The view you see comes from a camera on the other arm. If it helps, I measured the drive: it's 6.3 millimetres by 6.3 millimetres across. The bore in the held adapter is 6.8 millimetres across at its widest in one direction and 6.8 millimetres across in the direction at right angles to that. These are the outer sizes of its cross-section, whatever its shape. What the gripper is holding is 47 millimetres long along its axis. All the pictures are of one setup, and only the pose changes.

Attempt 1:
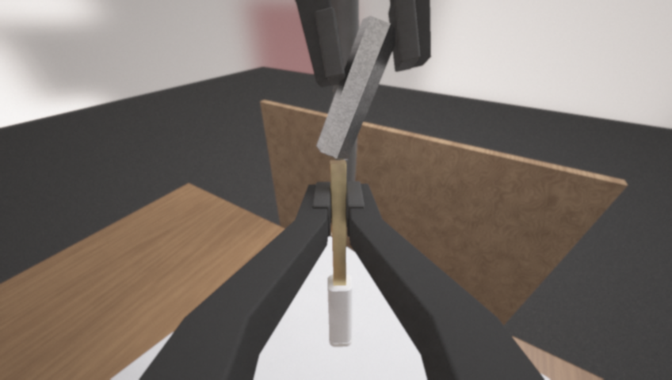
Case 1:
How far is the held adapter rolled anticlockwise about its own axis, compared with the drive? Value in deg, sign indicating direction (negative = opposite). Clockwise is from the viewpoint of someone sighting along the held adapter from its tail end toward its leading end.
15.5

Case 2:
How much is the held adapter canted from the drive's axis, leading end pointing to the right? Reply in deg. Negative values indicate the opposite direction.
-22.2

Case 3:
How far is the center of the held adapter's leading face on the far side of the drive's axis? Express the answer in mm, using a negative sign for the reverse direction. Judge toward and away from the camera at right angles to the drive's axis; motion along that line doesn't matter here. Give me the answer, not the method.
2.5
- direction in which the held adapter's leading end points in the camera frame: [-0.36, 0.87, 0.33]

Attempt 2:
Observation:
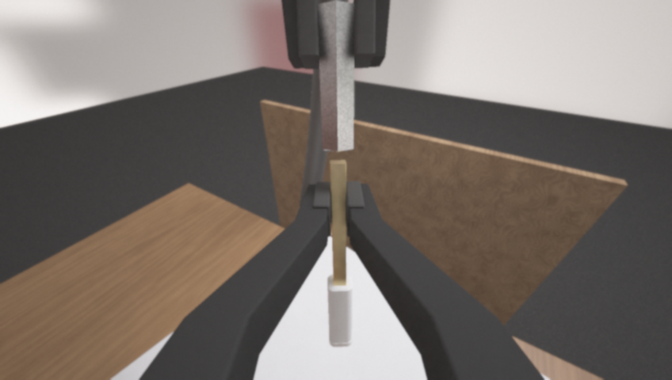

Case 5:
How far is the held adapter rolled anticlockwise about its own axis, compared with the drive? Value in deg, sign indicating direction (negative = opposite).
-1.9

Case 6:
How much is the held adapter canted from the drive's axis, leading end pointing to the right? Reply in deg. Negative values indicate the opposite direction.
0.0

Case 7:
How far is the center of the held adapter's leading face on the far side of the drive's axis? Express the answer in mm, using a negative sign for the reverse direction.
3.1
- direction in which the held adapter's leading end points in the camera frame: [0.02, 0.92, 0.38]

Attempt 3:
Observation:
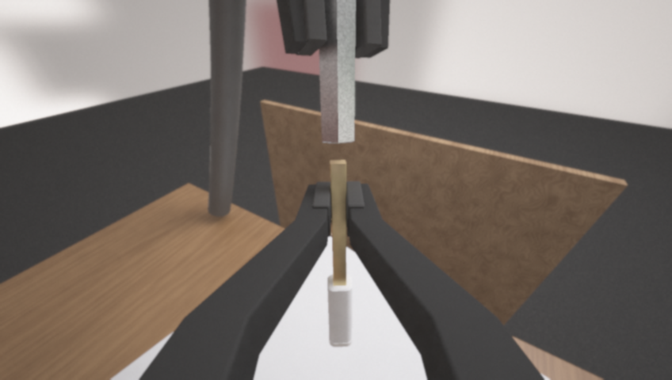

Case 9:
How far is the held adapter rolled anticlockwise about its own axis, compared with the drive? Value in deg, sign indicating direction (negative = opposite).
0.0

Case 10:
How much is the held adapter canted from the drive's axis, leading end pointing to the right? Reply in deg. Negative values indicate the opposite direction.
-0.1

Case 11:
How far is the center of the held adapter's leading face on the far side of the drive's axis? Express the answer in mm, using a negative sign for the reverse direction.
0.0
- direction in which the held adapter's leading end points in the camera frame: [0.02, 0.93, 0.35]

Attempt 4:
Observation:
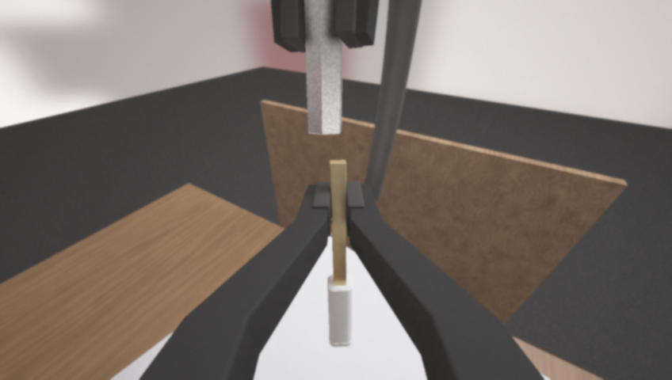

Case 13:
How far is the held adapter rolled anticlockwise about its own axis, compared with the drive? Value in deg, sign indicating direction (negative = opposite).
-8.4

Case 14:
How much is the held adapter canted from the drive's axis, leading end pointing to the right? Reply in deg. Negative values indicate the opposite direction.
-1.2

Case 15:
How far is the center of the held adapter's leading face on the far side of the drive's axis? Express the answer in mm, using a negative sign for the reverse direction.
3.0
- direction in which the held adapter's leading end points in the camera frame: [0.00, 0.94, 0.34]

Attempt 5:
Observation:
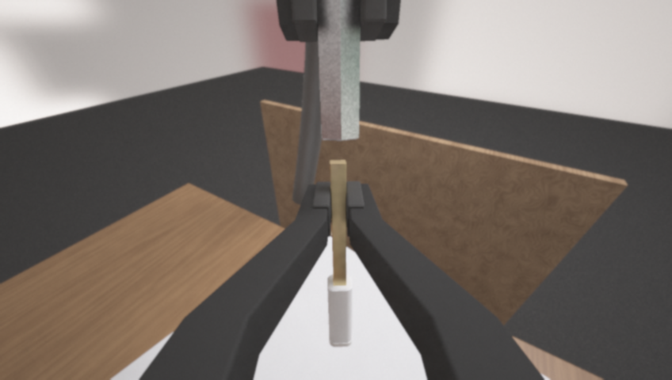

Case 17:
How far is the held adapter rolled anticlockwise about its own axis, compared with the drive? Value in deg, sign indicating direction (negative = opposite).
2.4

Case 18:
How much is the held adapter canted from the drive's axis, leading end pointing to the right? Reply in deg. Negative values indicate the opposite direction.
0.0

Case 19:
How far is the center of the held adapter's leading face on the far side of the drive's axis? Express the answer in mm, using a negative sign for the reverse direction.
-11.7
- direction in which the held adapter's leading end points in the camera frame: [0.02, 0.94, 0.35]

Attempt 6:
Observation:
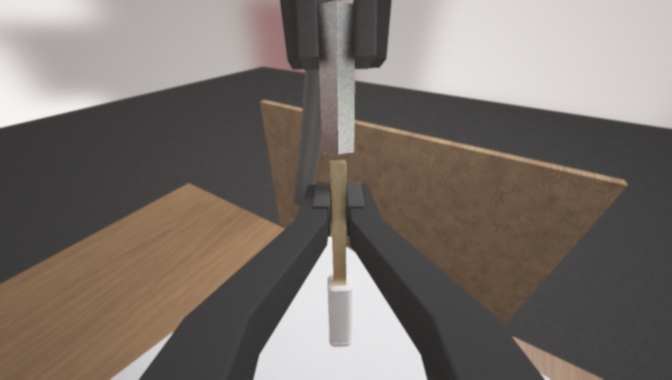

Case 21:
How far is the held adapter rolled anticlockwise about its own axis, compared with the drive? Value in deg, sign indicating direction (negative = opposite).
0.0

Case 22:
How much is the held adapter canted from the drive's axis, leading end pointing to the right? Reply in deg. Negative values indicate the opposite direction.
0.0

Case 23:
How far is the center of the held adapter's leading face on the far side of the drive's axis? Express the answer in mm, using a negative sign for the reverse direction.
0.0
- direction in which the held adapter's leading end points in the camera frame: [0.02, 0.94, 0.35]

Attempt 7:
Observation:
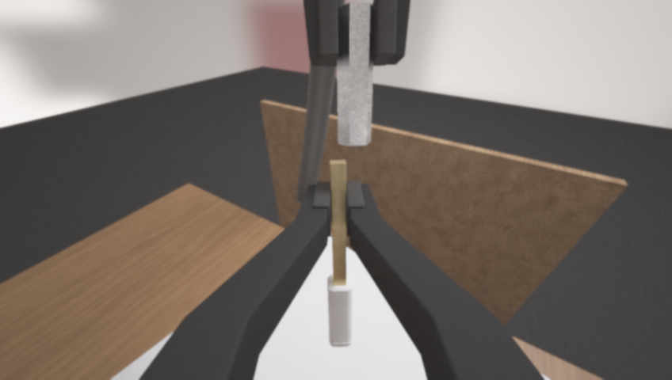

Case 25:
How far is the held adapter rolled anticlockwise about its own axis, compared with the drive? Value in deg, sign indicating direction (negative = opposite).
-23.0

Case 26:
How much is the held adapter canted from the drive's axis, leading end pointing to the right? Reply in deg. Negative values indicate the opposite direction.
0.0

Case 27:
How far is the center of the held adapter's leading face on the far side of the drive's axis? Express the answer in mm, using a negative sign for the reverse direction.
7.6
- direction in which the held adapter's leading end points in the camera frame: [0.02, 0.94, 0.35]

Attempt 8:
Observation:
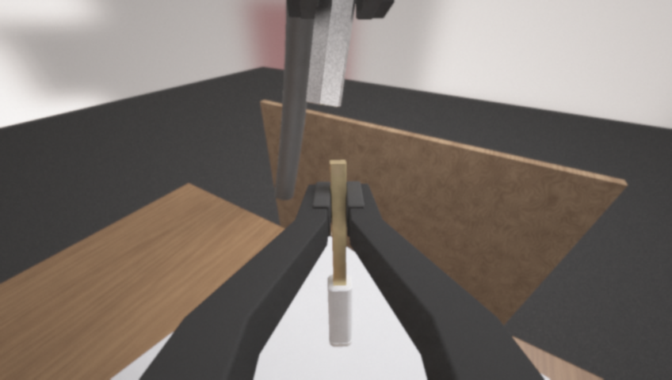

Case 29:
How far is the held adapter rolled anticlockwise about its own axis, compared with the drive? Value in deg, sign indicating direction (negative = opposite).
-10.3

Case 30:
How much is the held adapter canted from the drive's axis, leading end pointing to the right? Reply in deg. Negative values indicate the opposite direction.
-9.5

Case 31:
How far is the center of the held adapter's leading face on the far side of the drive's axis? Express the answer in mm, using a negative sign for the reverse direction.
3.3
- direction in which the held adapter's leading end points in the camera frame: [-0.15, 0.93, 0.34]
